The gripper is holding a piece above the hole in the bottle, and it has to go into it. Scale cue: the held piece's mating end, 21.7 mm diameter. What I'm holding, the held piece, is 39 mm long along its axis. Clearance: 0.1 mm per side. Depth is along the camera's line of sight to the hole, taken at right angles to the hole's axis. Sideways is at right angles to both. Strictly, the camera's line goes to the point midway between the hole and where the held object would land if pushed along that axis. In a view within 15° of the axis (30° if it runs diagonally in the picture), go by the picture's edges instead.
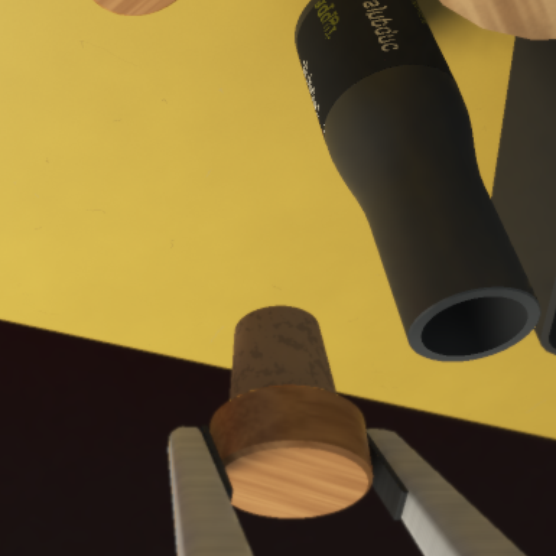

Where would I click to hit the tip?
(276, 331)

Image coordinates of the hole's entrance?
(473, 327)

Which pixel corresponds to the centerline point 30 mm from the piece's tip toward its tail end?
(287, 447)

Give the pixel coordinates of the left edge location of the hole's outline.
(421, 340)

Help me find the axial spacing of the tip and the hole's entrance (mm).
2.9 mm

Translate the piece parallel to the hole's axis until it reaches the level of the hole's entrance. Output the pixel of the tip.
(274, 321)

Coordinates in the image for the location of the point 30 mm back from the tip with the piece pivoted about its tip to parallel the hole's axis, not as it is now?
(301, 448)

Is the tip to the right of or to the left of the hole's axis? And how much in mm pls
Left, 39.5 mm

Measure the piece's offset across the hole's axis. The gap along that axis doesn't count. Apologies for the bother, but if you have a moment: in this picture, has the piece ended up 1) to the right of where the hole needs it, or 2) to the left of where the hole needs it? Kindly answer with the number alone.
2

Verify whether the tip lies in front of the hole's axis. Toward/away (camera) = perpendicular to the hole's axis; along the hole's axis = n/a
Yes

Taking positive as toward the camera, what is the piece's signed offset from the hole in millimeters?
+21.3 mm

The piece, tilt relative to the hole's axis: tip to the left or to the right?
Right
